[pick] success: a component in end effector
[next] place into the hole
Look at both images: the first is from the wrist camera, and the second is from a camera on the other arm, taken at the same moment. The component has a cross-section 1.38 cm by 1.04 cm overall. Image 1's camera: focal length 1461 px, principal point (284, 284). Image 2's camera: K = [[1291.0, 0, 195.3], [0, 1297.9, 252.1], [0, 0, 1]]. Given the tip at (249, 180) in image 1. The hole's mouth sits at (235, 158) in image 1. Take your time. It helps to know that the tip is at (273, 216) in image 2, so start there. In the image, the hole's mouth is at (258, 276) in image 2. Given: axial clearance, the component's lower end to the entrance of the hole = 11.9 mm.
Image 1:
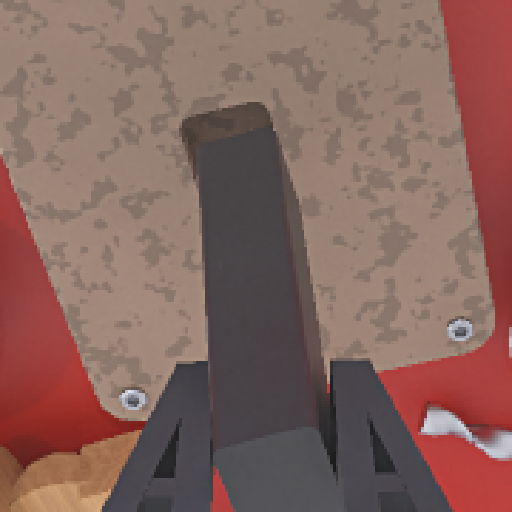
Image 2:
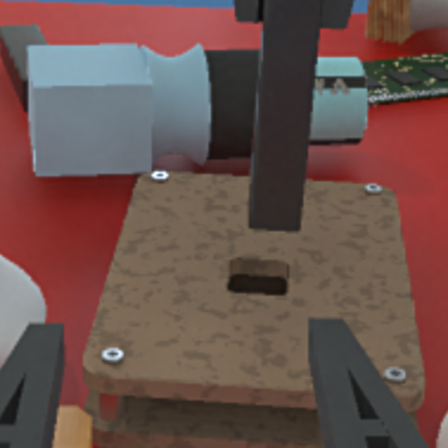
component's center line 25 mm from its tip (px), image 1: (261, 294)
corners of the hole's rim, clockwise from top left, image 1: (175, 119), (266, 98), (291, 197), (205, 216)
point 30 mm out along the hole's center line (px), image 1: (241, 287)
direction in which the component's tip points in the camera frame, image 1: [-0.07, -0.57, 0.82]
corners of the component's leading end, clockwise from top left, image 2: (247, 200), (298, 204), (300, 232), (248, 229)
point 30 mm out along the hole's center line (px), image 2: (266, 136)
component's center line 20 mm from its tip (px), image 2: (282, 122)
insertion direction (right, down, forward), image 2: [-0.03, 0.90, 0.44]
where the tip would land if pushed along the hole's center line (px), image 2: (270, 269)
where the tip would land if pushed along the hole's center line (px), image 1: (246, 134)
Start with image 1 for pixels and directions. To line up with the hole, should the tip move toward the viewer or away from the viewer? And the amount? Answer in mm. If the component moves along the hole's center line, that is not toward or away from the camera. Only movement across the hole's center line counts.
3.7 mm away
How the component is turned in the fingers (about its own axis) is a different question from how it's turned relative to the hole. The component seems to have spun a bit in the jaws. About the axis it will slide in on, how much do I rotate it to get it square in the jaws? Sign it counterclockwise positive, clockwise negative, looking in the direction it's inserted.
-15°
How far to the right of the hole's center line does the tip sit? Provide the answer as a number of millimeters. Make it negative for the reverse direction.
1.7
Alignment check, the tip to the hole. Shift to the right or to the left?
left
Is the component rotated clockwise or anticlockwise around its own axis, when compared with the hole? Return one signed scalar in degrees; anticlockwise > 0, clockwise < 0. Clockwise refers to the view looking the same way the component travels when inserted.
2
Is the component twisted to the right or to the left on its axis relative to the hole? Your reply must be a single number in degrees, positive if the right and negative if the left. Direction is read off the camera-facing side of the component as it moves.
-2
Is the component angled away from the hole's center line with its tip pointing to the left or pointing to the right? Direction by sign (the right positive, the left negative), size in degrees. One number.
-1
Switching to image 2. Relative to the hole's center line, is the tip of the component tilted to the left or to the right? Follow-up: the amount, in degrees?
1 degree left
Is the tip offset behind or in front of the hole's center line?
behind
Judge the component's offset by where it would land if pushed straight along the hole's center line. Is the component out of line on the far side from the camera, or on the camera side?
On the far side from the camera, 3.3 mm.
